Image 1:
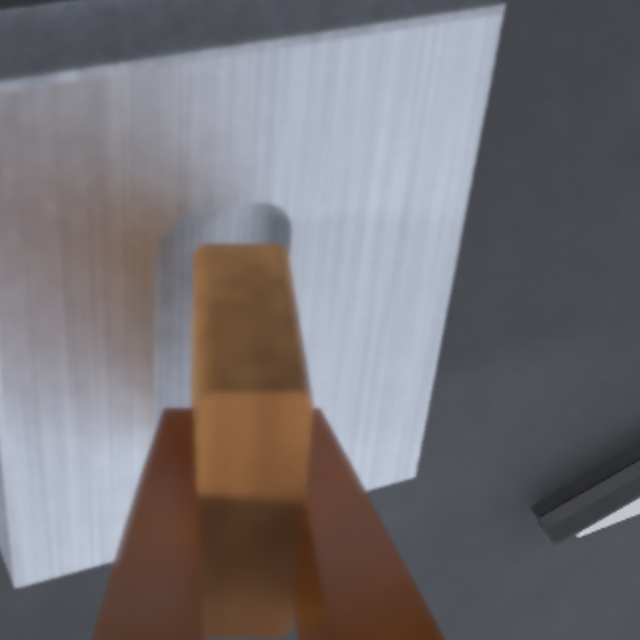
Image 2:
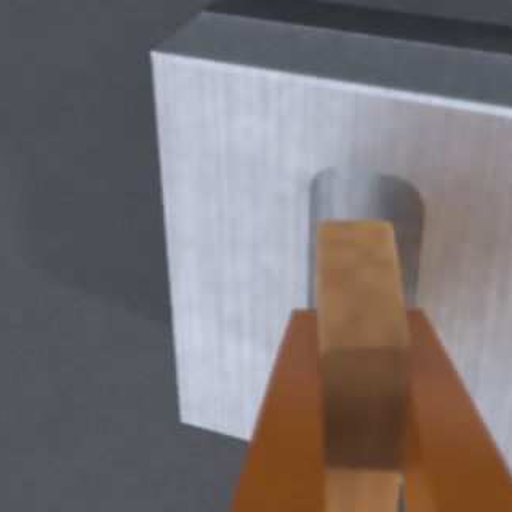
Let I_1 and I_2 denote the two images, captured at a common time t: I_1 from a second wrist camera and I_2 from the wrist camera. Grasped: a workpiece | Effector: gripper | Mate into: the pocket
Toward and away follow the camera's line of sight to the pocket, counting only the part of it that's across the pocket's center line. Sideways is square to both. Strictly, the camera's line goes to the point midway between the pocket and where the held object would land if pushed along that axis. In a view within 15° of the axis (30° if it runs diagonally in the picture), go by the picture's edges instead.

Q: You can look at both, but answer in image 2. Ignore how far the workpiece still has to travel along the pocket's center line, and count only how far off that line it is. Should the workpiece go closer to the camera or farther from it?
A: Closer
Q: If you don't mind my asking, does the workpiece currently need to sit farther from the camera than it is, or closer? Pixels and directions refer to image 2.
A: closer
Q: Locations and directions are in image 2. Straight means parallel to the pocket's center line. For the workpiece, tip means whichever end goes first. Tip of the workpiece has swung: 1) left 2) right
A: 1
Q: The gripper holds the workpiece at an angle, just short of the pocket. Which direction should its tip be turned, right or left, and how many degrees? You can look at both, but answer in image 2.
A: Right, 20 degrees
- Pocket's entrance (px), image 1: (219,352)
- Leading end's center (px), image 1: (235,367)
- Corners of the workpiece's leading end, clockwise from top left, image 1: (193,243), (289,243), (272,474), (189,474)
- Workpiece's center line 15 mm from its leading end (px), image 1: (244,473)
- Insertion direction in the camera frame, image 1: [-0.36, -0.59, 0.72]
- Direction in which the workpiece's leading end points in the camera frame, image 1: [0.00, -0.60, 0.80]
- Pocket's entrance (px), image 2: (361,289)
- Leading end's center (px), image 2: (350,315)
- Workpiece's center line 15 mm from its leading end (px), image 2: (357,405)
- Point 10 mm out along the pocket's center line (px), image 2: (333,337)
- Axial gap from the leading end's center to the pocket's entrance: 4.0 mm
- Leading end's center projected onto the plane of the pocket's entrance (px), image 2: (361,297)
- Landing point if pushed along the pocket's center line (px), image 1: (219,343)
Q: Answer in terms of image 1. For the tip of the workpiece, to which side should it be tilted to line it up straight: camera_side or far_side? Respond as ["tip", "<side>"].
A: ["tip", "camera_side"]
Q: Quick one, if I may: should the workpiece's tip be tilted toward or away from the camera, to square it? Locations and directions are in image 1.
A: Toward
